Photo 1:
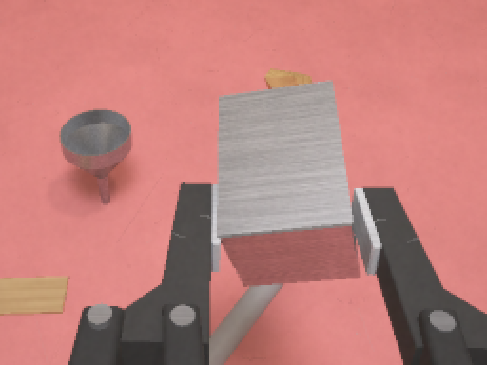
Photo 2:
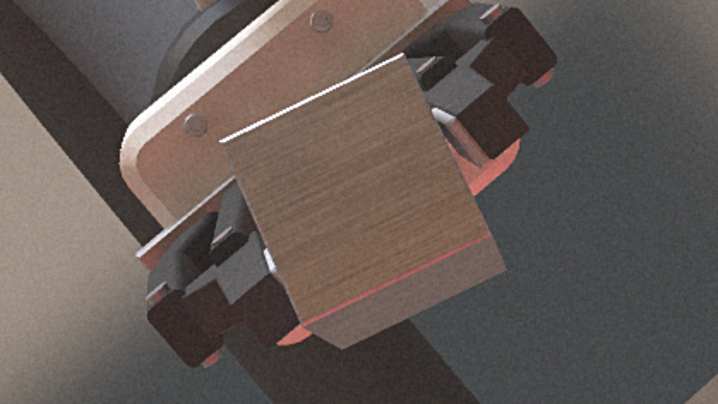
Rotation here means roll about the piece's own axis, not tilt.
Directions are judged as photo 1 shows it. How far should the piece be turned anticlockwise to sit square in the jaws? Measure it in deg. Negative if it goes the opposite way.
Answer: -15
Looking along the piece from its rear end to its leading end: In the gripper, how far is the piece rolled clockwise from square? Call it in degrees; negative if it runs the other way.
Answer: -15
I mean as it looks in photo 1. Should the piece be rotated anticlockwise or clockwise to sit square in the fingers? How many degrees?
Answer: Clockwise, 15°
